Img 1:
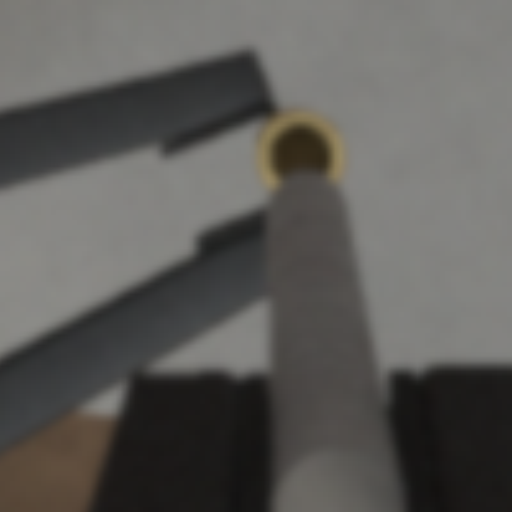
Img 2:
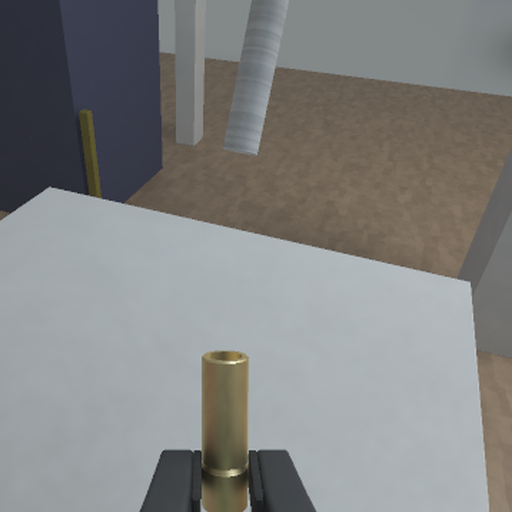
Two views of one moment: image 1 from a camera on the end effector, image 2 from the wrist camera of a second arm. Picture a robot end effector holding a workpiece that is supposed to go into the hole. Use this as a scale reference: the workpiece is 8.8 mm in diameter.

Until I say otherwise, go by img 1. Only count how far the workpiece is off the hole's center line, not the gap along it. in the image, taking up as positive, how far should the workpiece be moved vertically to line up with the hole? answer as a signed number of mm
+4.2 mm
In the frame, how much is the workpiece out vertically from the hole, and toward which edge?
4.2 mm, toward the bottom edge
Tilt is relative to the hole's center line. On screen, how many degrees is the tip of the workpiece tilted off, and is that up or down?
12°, up
